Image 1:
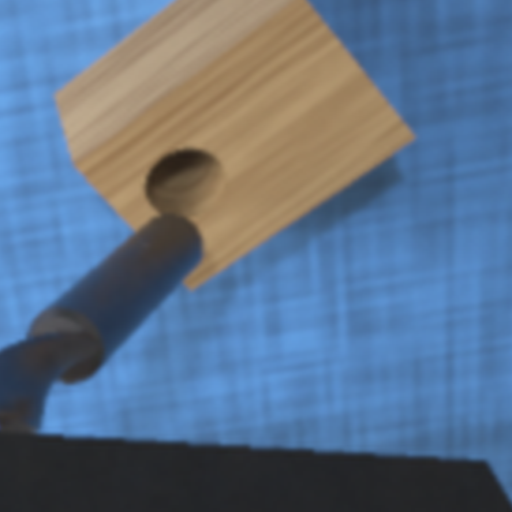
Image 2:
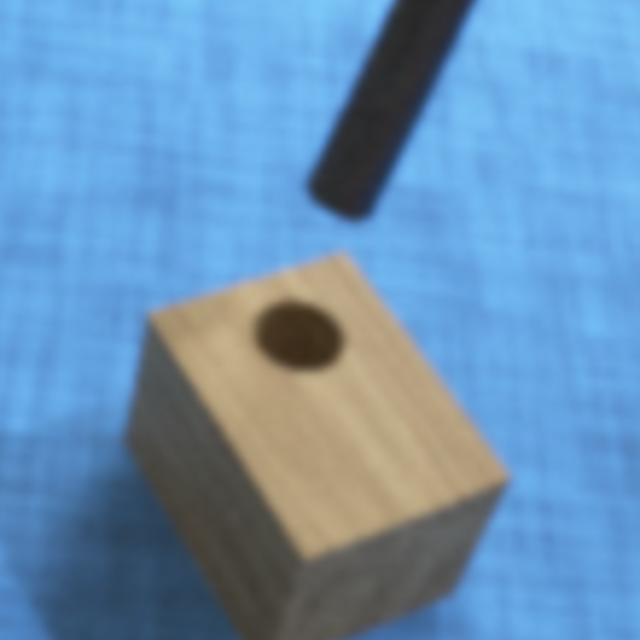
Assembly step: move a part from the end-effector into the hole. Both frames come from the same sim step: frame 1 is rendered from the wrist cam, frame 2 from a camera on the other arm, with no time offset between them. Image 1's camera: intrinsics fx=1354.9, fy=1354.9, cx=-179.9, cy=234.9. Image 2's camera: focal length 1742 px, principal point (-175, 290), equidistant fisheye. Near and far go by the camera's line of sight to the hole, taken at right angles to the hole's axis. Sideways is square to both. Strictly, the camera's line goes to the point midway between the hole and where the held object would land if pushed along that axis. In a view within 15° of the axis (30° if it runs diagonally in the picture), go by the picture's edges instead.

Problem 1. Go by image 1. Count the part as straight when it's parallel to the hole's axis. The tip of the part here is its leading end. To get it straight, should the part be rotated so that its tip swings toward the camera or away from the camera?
Toward the camera
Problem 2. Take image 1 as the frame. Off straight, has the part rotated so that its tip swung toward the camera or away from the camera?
Away from the camera
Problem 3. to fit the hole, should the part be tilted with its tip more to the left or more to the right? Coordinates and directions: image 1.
left
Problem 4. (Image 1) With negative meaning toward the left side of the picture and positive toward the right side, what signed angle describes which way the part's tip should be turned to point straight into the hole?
-20°
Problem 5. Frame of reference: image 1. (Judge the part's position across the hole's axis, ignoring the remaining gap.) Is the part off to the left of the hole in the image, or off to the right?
It's off to the left.
